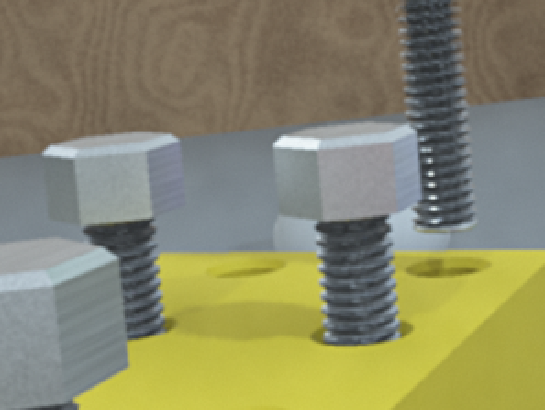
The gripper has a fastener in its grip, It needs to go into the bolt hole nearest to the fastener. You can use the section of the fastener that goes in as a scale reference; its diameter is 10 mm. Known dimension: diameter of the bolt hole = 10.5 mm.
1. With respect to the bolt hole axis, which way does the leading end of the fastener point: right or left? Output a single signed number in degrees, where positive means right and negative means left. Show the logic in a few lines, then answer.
Leading end at (445, 227)
30 mm back along its center line: (429, 26)
If it were straight, that would be at (429, 26)
The difference has a component of 0.5 px right
At about 6.8 px/mm, that's 0.5 / 6.8 = 0.1 mm
Its upper end leans asin(0.1 / 30) = 0° that way
=> 0

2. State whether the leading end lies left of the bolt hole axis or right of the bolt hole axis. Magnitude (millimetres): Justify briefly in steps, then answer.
Leading end at (445, 227), bolt hole at (448, 267)
Gap along the axis ≈ 6.0 mm
Pushed straight in, it lands at (448, 267)
Its miss has a component of 0.6 px right
Scale that way ≈ 6.69 px/mm
Offset = 0.6 / 6.69 = 0.1 mm
=> Right, 0.1 mm
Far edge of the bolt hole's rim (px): (447, 259)
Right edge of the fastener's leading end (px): (477, 225)
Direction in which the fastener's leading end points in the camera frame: [0.08, 0.99, 0.09]
